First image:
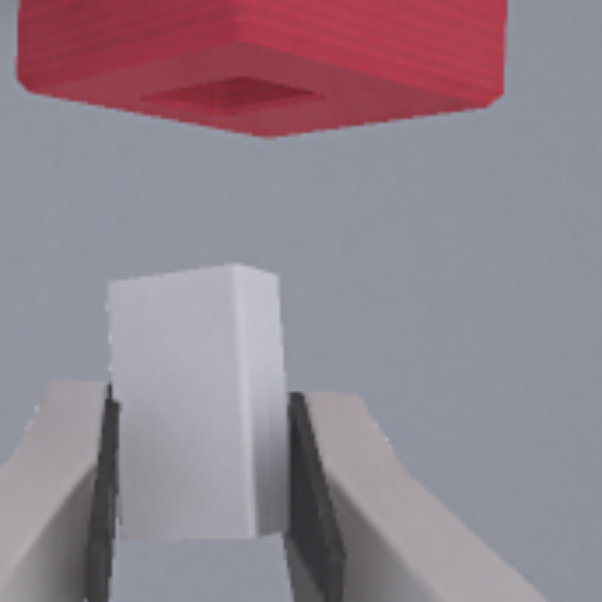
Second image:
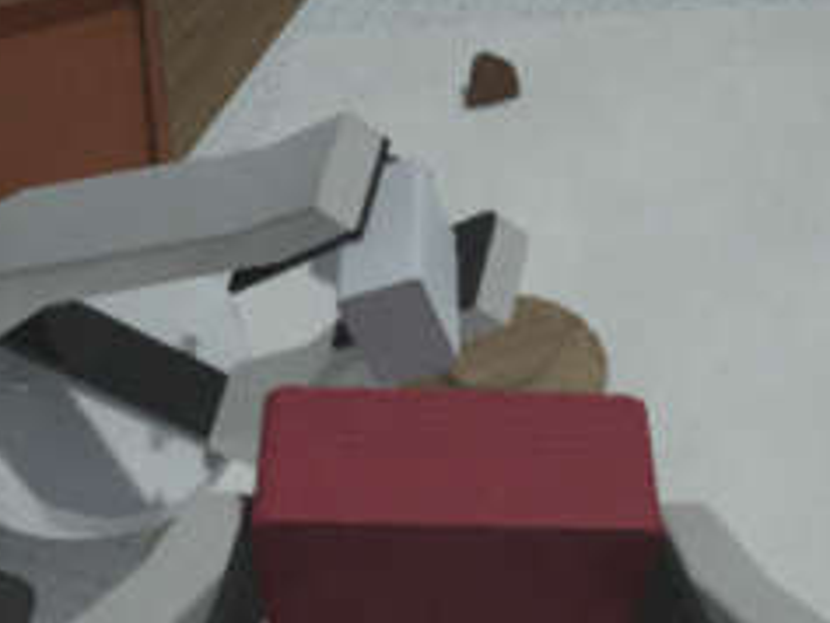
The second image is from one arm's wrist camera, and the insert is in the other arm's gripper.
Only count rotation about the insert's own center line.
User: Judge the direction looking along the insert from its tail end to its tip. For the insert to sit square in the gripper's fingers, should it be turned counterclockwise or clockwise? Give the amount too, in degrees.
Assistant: 29° clockwise
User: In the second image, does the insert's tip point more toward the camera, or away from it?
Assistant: toward
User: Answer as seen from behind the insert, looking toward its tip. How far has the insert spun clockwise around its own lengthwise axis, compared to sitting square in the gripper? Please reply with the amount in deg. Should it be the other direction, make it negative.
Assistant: -29
